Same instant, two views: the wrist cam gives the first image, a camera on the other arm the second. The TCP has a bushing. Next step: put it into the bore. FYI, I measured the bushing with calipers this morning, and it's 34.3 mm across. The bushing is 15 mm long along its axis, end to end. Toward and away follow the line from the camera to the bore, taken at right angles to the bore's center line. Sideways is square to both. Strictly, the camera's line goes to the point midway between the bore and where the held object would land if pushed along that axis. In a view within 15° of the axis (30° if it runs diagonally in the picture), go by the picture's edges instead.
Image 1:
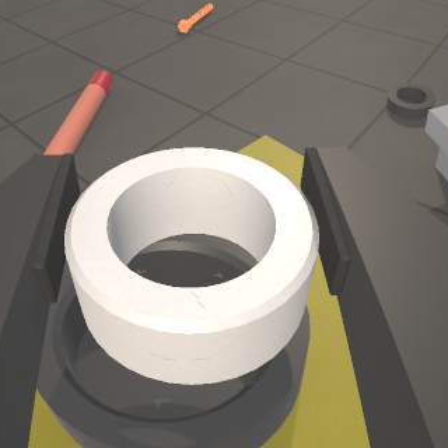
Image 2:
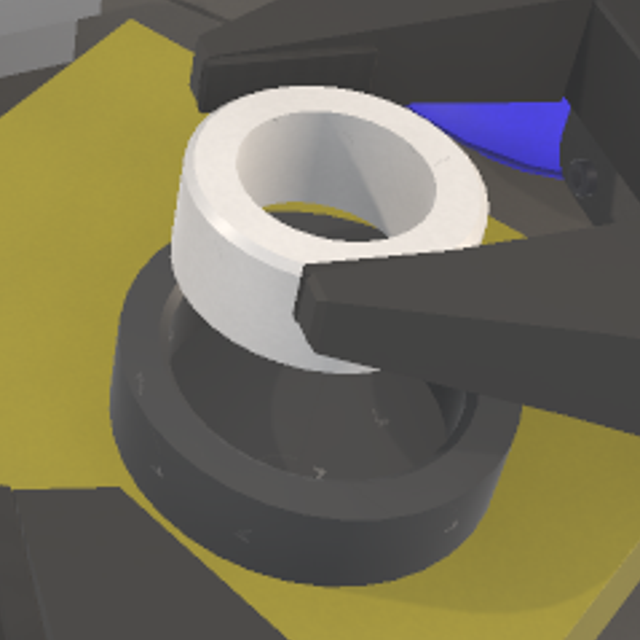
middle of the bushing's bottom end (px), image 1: (193, 286)
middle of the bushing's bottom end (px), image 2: (314, 265)
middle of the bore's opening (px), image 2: (316, 352)
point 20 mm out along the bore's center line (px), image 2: (344, 240)
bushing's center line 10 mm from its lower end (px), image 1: (191, 244)
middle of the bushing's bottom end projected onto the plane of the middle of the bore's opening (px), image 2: (301, 318)
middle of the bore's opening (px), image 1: (164, 321)
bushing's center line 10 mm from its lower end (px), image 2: (328, 205)

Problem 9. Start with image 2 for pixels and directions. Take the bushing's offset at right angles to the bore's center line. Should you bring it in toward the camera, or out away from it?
In toward the camera

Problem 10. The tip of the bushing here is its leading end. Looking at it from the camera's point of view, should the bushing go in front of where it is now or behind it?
front
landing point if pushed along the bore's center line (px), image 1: (197, 320)
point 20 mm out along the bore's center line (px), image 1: (149, 244)
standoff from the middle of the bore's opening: 9.7 mm

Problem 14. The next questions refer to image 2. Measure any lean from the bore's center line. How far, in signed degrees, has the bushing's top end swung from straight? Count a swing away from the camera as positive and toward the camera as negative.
+3°
